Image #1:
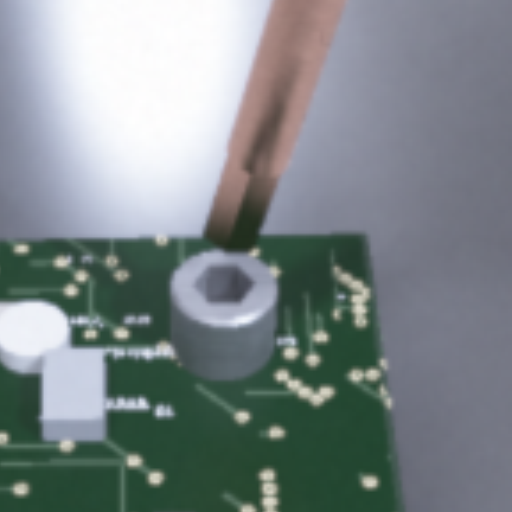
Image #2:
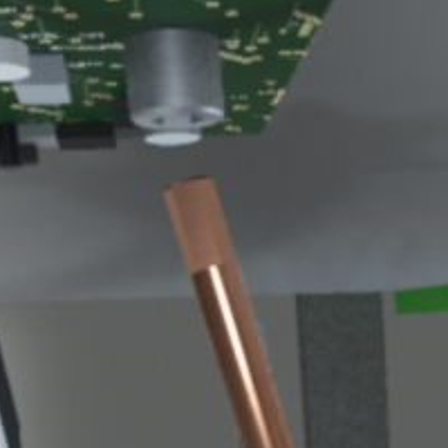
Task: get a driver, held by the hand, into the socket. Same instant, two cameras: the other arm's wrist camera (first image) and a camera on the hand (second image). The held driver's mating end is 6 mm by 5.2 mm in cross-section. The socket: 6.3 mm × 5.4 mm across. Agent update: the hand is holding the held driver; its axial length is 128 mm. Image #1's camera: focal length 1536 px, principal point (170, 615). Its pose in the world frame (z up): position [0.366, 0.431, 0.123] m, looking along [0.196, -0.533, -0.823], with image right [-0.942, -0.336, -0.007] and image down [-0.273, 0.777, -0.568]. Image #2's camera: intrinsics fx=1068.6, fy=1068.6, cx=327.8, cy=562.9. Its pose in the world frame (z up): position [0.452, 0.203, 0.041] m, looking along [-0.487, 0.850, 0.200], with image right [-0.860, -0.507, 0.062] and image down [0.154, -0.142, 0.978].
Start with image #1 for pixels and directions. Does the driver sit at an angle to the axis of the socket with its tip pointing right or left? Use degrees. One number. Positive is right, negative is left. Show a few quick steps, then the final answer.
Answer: Tip at (230, 237)
20 mm back along its center line: (288, 61)
If it were straight, that would be at (236, 56)
The difference has a component of 52.7 px right
At about 11.74 px/mm, that's 52.7 / 11.74 = 4.5 mm
Its rear end leans asin(4.5 / 20) = 13° that way, so its tip points left
Answer: -13
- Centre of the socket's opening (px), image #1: (223, 284)
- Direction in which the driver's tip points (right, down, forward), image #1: [-0.22, 0.55, 0.81]
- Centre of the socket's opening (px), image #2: (177, 120)
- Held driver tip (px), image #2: (186, 182)
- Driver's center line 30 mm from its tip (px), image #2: (262, 430)
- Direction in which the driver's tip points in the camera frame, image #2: [-0.28, -0.93, -0.24]
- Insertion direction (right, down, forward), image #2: [-0.06, -0.98, -0.20]
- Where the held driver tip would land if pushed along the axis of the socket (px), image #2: (181, 121)
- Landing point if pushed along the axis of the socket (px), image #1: (228, 288)
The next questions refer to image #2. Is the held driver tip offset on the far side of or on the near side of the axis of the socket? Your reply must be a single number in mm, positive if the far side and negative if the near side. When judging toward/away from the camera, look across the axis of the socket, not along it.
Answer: +0.7
